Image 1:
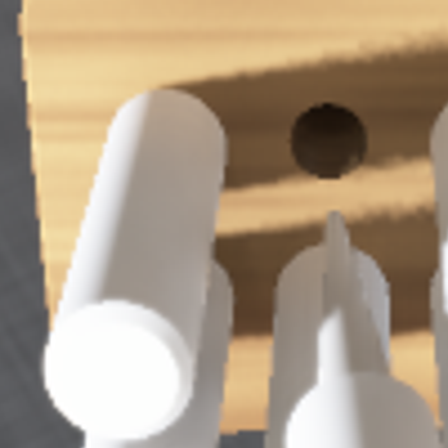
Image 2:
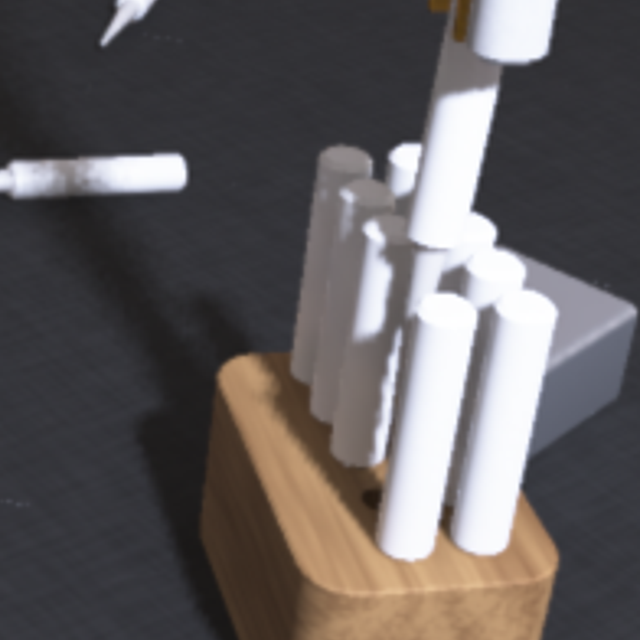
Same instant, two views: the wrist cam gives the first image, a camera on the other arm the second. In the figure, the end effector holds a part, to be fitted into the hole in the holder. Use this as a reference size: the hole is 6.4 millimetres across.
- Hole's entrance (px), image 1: [328, 142]
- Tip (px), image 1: [333, 216]
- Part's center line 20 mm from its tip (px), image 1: [349, 340]
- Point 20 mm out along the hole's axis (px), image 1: [326, 230]
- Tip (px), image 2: [393, 416]
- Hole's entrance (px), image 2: [379, 499]
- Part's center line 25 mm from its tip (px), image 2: [422, 282]
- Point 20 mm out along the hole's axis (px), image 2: [395, 401]
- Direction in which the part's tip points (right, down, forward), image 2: [-0.14, 0.89, 0.43]
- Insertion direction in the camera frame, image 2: [-0.08, 0.86, 0.50]
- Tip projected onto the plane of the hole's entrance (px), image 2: [379, 497]
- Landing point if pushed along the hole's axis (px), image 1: [335, 144]

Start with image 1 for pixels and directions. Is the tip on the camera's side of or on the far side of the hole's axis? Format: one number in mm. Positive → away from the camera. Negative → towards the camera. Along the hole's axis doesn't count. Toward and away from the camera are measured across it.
0

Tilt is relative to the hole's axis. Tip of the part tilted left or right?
Left

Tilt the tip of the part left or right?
Right

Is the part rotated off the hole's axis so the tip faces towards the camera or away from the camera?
Towards

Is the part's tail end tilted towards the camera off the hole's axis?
No
